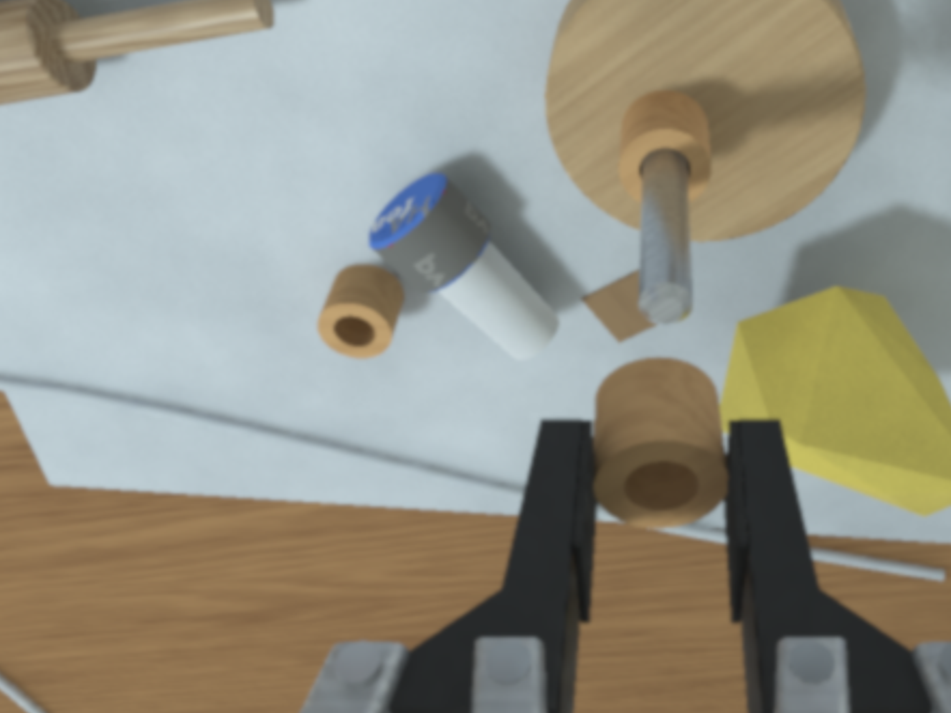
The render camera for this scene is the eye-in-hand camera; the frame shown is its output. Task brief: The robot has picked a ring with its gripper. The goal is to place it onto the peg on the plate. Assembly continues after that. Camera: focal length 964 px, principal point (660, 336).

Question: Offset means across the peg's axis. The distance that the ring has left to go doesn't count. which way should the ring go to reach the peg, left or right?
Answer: right
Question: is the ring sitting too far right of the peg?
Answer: no
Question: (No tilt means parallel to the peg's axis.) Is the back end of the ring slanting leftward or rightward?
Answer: It slants rightward.
